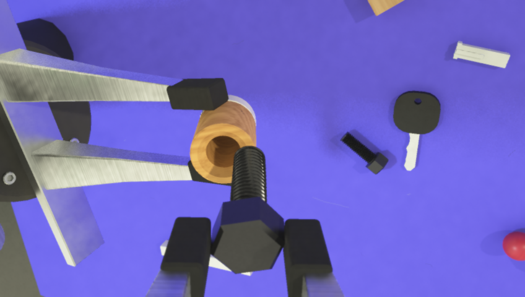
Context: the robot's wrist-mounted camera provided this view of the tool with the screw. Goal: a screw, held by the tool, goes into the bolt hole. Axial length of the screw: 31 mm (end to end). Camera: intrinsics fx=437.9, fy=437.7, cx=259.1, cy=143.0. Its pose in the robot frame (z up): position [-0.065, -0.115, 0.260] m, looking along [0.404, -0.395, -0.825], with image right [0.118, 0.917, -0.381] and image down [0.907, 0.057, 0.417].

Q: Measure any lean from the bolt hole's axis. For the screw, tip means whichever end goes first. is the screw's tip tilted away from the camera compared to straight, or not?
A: no
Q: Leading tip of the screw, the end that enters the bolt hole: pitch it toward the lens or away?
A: Away
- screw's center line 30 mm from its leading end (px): (247, 246)
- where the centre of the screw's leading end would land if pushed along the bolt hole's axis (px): (249, 155)
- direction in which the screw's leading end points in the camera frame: [0.00, -0.51, 0.86]
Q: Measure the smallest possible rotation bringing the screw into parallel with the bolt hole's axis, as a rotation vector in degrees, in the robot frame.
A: [-1, -6, 3]
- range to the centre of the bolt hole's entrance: 10.9 cm
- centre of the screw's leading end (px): (249, 158)
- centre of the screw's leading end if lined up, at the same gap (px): (222, 158)
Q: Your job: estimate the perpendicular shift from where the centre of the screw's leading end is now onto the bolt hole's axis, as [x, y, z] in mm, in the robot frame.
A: [-1.0, -6.0, 2.6]
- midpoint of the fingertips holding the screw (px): (247, 235)
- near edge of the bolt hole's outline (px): (224, 138)
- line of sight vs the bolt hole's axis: 26°
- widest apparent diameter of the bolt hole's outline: 36 px
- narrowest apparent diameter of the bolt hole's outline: 32 px
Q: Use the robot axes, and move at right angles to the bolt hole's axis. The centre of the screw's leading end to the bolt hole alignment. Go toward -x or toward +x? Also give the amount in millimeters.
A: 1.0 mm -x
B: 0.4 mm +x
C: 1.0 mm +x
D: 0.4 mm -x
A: A
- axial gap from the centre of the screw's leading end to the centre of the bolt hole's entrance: 1.7 mm
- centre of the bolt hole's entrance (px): (223, 155)
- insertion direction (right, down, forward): [-0.01, -0.41, 0.91]
